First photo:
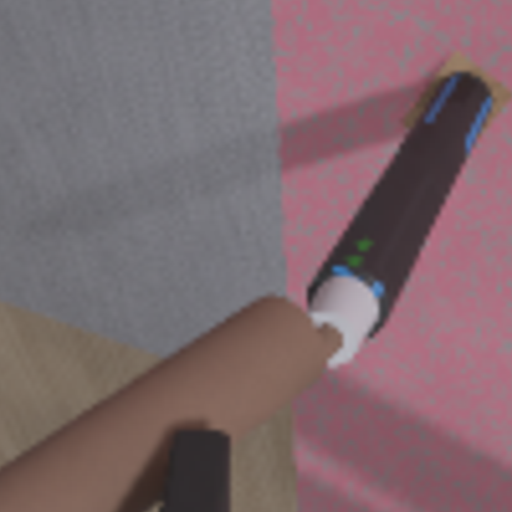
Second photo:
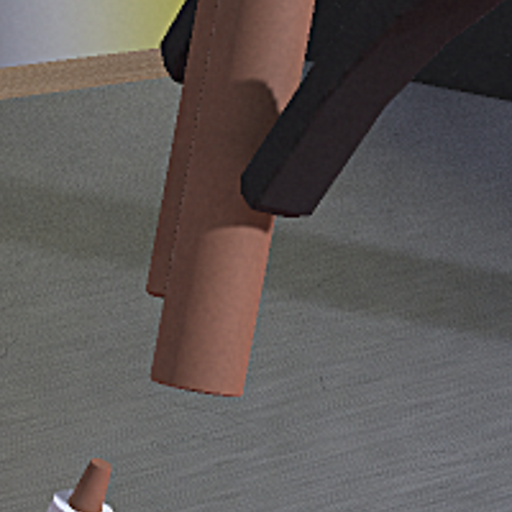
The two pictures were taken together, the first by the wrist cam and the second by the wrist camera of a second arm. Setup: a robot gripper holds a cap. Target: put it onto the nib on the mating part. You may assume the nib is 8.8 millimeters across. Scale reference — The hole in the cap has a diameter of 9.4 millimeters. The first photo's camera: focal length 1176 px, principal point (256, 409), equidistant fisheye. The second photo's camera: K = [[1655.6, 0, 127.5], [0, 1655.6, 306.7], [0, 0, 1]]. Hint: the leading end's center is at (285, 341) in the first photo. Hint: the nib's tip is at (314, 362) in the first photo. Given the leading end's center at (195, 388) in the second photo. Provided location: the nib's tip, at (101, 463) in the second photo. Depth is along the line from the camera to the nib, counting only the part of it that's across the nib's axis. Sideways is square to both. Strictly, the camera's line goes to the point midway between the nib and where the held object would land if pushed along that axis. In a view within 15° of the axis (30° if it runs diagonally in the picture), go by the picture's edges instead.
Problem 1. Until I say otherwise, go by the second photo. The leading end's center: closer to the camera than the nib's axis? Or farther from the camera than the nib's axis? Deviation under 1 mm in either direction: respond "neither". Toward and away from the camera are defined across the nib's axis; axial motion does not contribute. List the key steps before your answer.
The second photo: leading end at (195, 388), nib at (101, 463)
The first photo: leading end at (285, 341), nib at (314, 362)
Let g be the gap along the axis, d the offset away from the second photo's camera, and s the offset to the right in the second photo
s ≈ 7.2 mm
In the second photo it looks 12.7 mm out along the axis: 0.92 g + 0.38 d - 0.01 s = 12.7
In the first photo it looks -4.0 mm across the axis (right is positive): -0.97 d + 0.24 s = -4.0
Solving: g = 11.4 mm, d = 5.9 mm
Answer: Farther
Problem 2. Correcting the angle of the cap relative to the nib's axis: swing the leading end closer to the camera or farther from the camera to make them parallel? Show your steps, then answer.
If it were straight, the cap would be seen about 71° from end-on
It's seen about 85° from end-on
Its back end leans 85 - 71 = 14° farther from the camera, so its leading end points closer to the camera
Answer: Farther
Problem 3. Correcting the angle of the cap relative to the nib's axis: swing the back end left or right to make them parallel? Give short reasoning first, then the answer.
Leading end at (195, 388)
30 mm back along its center line: (239, 145)
If it were straight, that would be at (286, 162)
The difference has a component of 49.3 px left
At about 8.39 px/mm, that's 49.3 / 8.39 = 5.9 mm
Its back end leans asin(5.9 / 30) = 11° that way, so its leading end points right
Answer: Right
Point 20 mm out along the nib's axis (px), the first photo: (262, 451)
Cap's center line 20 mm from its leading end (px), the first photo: (169, 423)
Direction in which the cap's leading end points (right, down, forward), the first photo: [0.60, -0.45, 0.66]
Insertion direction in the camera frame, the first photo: [0.32, -0.53, 0.78]
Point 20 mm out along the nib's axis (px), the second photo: (159, 316)
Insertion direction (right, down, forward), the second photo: [-0.34, 0.89, 0.29]
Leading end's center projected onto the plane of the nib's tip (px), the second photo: (163, 468)
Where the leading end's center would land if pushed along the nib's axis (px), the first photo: (313, 295)
